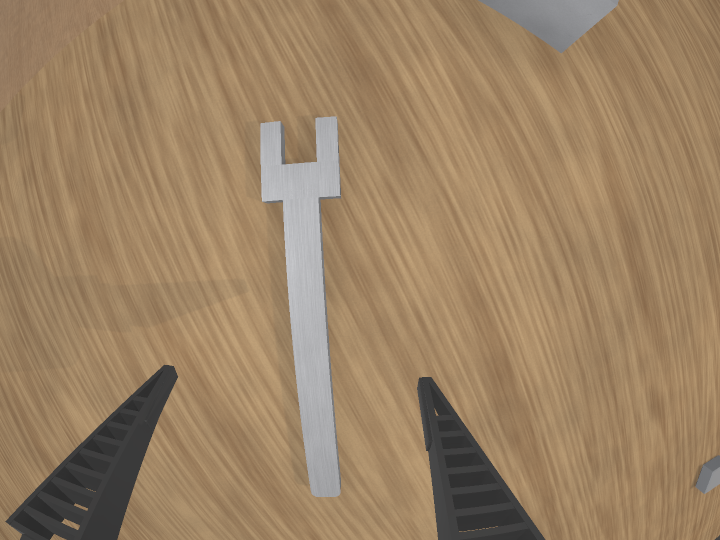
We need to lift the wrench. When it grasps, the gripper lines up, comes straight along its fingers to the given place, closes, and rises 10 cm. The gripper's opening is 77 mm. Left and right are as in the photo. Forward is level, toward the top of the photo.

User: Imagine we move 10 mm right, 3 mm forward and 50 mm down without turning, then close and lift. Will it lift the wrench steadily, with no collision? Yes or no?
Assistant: No

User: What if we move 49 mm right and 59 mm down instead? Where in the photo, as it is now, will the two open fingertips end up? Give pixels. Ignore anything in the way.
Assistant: (336, 330) and (498, 330)

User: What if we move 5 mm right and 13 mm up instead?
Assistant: (171, 387) and (443, 400)
